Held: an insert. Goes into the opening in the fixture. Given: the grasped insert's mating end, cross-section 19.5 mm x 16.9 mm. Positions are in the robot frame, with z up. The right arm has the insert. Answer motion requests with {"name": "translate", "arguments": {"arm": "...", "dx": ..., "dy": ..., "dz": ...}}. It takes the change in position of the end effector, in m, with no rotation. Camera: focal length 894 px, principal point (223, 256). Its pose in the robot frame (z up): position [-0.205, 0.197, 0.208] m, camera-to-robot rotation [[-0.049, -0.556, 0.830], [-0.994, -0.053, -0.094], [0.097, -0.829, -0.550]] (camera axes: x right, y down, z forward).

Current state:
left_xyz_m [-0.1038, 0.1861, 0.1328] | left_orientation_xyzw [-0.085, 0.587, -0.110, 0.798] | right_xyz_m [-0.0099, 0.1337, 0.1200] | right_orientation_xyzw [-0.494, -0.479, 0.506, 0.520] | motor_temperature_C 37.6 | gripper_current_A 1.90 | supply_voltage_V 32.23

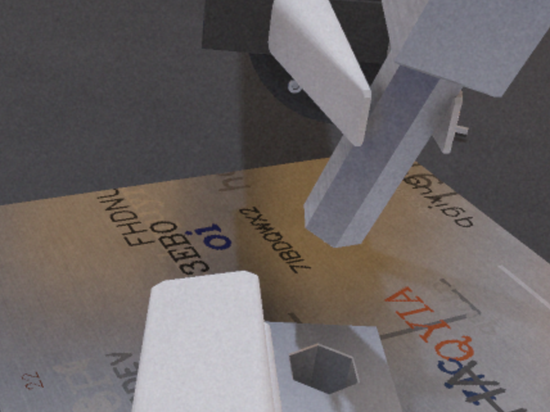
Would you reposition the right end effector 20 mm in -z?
{"name": "translate", "arguments": {"arm": "right", "dx": 0.0000, "dy": 0.0000, "dz": -0.0200}}
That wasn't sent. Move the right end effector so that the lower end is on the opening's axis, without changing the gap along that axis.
{"name": "translate", "arguments": {"arm": "right", "dx": -0.0253, "dy": 0.0010, "dz": 0.0000}}
